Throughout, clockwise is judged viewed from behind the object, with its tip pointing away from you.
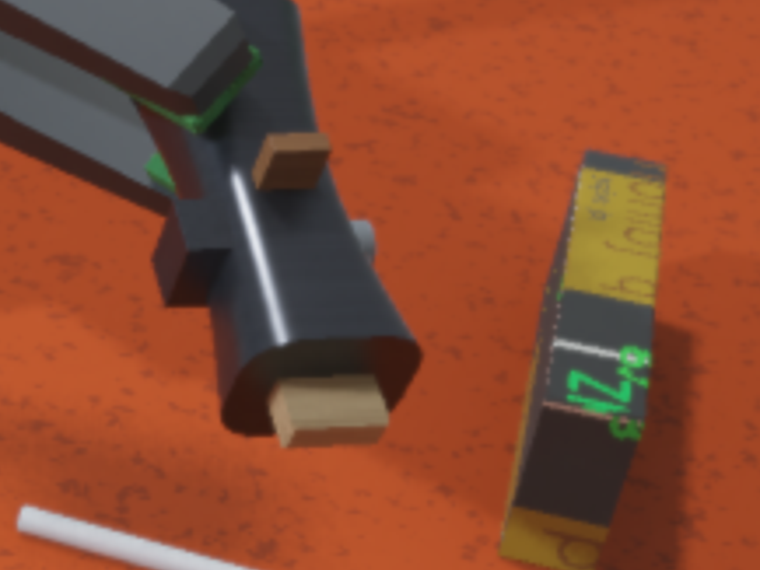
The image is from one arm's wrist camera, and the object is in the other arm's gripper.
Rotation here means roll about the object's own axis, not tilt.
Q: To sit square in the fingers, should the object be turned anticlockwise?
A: No
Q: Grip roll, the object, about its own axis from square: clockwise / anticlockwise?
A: Anticlockwise
